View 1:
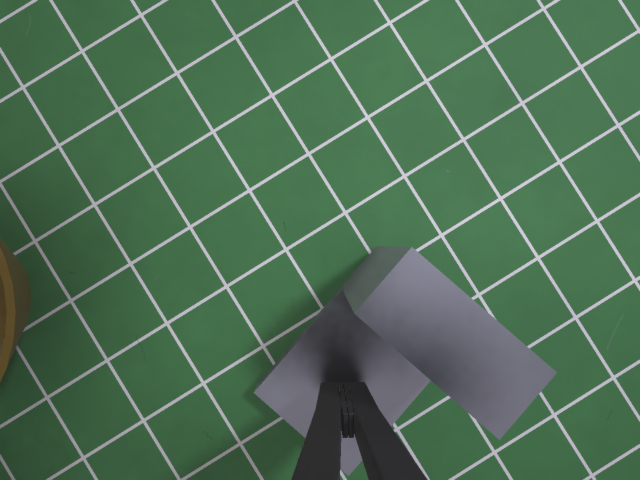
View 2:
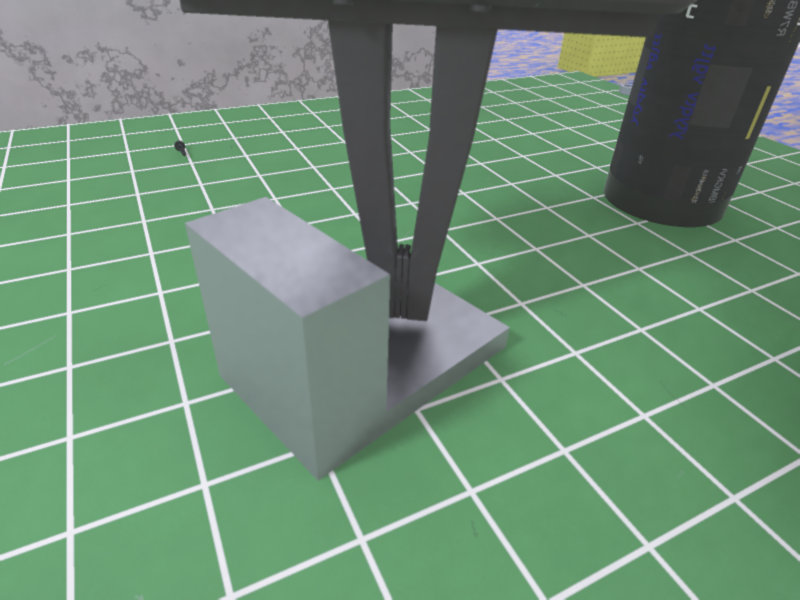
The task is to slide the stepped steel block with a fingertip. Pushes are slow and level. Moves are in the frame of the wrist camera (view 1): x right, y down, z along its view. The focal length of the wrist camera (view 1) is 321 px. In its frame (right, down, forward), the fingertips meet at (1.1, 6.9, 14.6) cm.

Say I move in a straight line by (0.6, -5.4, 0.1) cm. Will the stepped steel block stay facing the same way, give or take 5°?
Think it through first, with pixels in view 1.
The push goes from (343, 392) to (355, 272).
In view 1, it goes mostly up.
The center of mass is at (398, 337). Projected to the push's height, it's at (394, 332).
The push's line passes left of the center of mass.
Pushing up, left of the center of mass, turns it clockwise.
Answer: No.
